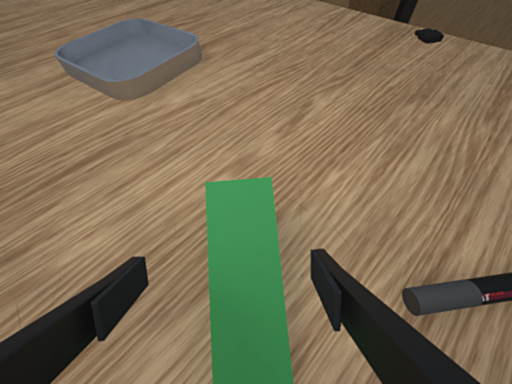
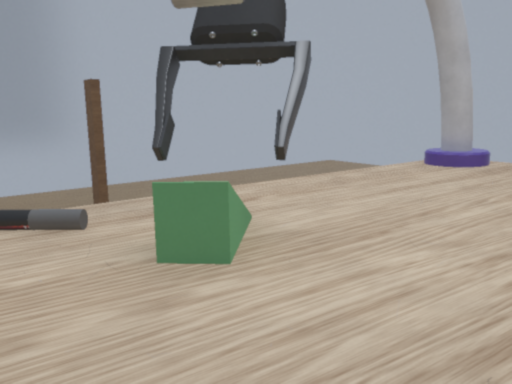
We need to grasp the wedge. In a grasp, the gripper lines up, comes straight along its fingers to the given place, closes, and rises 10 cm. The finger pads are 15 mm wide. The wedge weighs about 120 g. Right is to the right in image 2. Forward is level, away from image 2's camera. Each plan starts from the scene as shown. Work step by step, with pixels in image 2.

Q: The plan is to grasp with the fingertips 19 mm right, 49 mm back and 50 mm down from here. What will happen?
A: Open fingertips: (184, 241) and (311, 244)
Their height above the table: 9 mm
Way in: a finger hits the wedge at (192, 198).
Answer: A finger hits the wedge on the way in.

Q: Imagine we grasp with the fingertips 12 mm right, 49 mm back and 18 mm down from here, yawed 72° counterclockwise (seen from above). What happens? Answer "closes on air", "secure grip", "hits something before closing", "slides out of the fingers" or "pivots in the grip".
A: Open fingertips: (197, 203) and (261, 181)
Their height above the table: 41 mm
Way in: clear.
The fingers overlap it by 18 mm from their tips.
They meet a corner or a slope.
That's too steep for friction to hold.
Answer: slides out of the fingers
